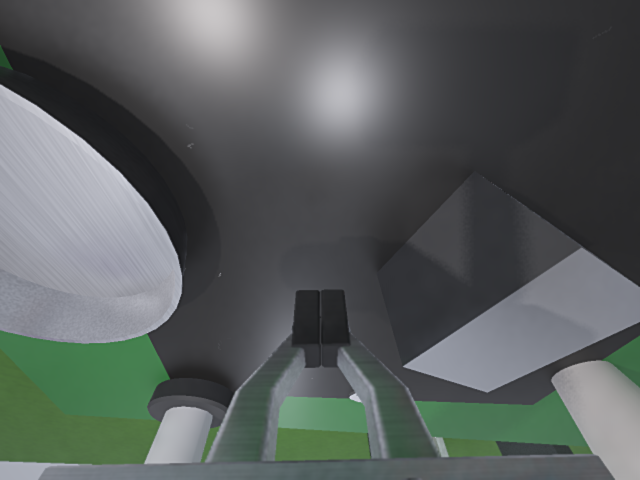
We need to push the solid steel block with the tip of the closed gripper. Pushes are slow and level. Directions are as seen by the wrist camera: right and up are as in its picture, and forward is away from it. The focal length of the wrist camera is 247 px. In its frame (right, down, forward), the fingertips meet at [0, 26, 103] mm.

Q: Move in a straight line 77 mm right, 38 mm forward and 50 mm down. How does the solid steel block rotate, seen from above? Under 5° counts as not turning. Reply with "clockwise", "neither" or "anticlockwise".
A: anticlockwise

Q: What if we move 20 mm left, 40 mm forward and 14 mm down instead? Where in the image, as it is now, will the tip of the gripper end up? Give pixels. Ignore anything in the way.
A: [285, 308]

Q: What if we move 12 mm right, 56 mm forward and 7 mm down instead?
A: [338, 290]

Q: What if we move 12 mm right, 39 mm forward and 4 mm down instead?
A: [340, 291]

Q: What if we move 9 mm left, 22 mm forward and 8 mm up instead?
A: [302, 274]

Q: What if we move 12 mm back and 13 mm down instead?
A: [320, 343]

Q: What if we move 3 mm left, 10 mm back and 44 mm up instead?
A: [311, 191]

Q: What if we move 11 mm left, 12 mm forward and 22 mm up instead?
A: [297, 247]
